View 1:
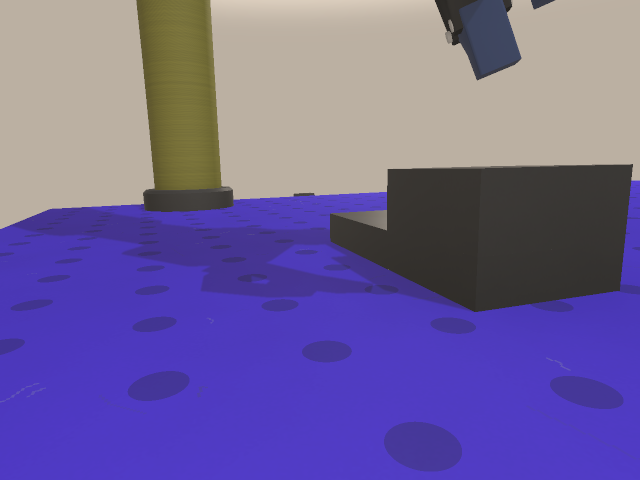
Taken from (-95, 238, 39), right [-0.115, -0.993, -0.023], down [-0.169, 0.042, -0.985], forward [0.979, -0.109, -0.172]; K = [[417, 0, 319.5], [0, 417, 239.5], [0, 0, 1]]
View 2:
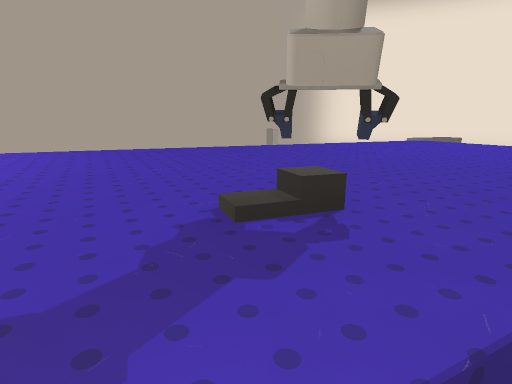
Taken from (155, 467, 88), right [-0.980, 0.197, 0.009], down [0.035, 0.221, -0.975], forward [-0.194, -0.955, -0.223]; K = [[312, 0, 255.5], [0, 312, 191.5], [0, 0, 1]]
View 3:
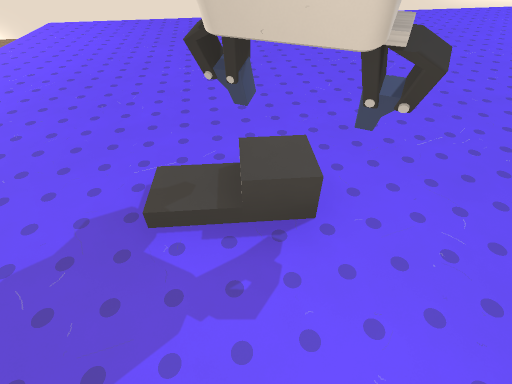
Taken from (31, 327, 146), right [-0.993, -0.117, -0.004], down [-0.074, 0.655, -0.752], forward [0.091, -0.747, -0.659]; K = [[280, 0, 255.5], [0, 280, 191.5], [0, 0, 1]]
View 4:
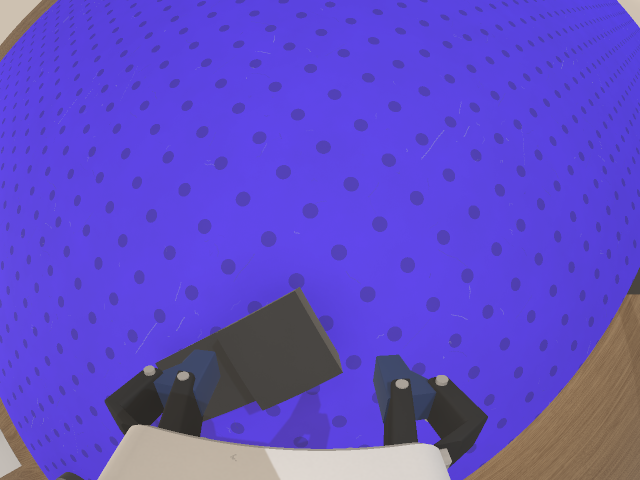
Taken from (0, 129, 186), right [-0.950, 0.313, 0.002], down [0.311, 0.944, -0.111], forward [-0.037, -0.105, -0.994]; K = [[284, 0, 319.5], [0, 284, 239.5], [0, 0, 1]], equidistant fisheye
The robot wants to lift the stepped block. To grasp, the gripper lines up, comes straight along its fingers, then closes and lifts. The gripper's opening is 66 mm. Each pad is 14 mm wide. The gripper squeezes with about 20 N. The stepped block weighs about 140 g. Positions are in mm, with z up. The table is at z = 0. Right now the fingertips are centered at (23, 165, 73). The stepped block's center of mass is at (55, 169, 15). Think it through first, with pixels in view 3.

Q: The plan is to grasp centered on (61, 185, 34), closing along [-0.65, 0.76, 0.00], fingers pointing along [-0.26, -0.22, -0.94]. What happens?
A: Open fingertips: (213, 152) and (266, 204)
Their height above the table: 34 mm
Way in: clear.
The fingers overlap it by 4 mm from their tips.
They meet a corner or a slope.
That's too steep for friction to hold.
Answer: It slips out as the fingers close.
